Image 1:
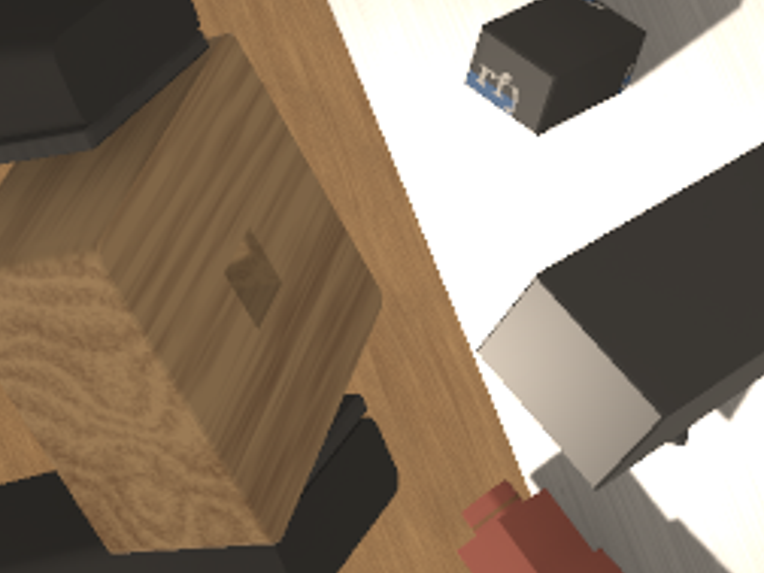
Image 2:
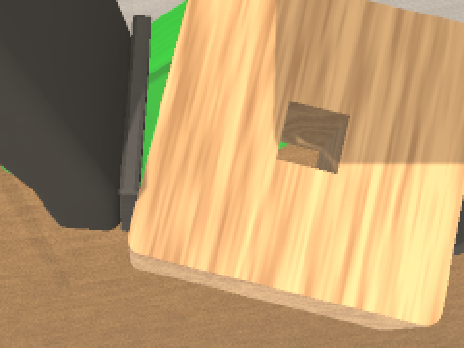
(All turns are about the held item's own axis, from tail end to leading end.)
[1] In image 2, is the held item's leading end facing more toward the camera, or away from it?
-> Away
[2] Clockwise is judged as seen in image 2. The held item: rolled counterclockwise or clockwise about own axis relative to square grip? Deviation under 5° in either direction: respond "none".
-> Clockwise
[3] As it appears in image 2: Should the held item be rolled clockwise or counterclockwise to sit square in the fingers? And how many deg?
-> 10° counterclockwise
